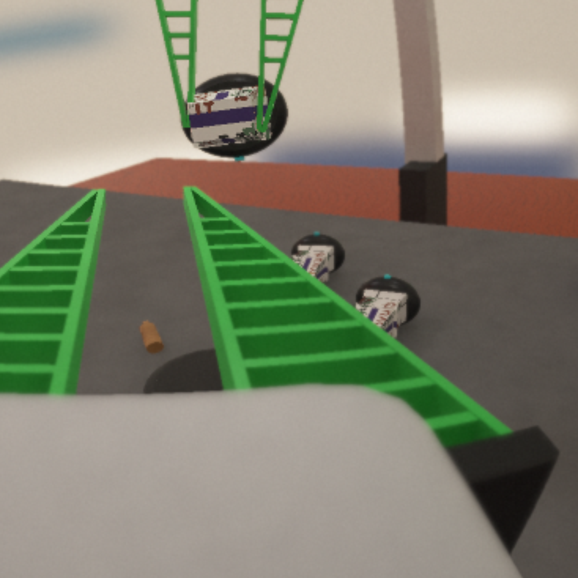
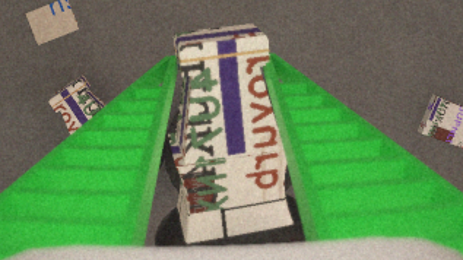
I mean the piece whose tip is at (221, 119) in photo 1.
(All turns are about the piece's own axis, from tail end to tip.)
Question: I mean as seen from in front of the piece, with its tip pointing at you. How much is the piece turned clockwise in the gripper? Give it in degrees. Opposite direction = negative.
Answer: -10
